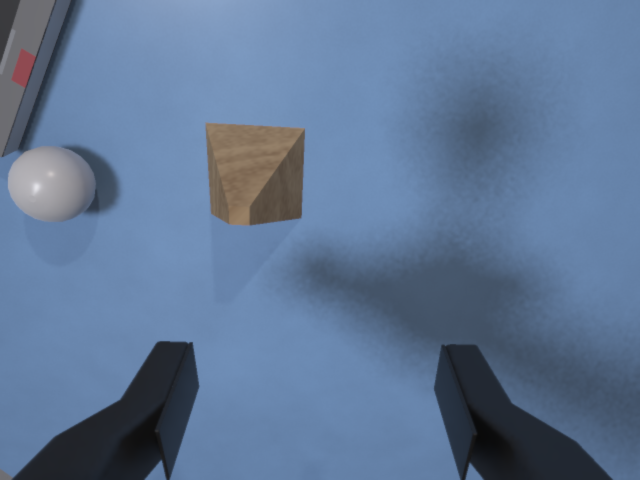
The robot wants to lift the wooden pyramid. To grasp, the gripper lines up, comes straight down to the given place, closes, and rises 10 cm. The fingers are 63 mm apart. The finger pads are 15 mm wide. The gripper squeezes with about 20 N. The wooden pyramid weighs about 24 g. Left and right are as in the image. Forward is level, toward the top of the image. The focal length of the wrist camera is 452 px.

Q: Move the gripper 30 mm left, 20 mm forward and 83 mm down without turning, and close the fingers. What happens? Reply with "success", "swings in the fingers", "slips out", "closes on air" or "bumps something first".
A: success

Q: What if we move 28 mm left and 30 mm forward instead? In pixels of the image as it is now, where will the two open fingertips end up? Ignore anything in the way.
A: (60, 264) and (333, 267)

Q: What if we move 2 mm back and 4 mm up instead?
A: (192, 380) and (439, 382)
